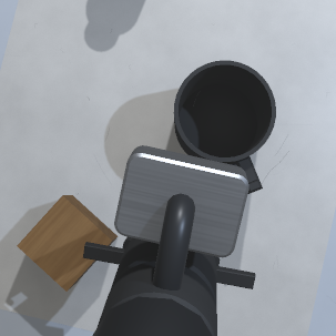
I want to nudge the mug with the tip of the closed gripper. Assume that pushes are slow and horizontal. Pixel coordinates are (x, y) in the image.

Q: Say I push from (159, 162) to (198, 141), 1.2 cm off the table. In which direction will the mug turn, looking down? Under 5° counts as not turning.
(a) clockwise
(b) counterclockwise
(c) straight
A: c

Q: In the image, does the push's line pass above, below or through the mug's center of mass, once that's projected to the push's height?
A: Through it

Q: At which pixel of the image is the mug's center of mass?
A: (223, 125)

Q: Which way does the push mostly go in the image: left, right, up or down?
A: right
